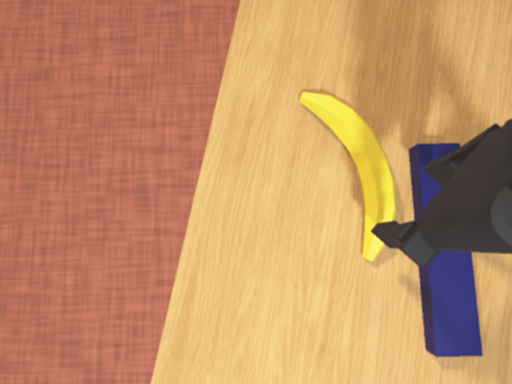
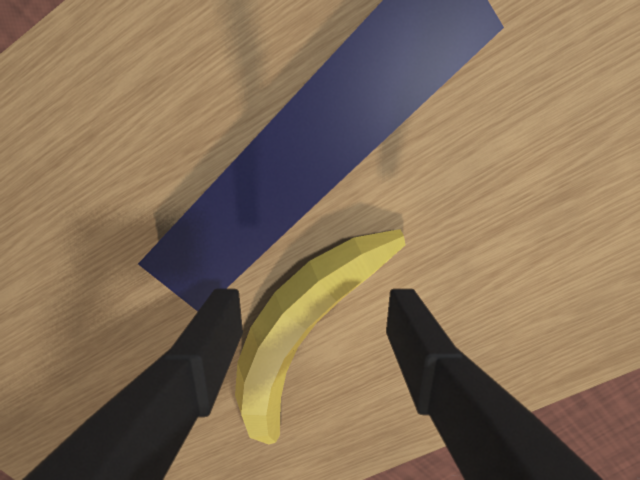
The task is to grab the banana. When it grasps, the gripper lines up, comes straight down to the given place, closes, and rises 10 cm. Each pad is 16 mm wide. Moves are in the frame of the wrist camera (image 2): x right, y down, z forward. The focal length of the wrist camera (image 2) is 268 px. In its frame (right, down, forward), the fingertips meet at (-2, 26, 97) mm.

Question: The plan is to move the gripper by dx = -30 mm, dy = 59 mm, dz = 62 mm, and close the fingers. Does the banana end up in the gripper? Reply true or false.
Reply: true

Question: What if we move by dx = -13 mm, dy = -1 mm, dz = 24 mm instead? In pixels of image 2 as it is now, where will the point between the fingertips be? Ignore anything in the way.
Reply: (287, 295)

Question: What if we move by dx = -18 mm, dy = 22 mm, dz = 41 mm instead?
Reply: (281, 333)

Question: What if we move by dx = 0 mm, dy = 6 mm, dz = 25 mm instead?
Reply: (315, 311)
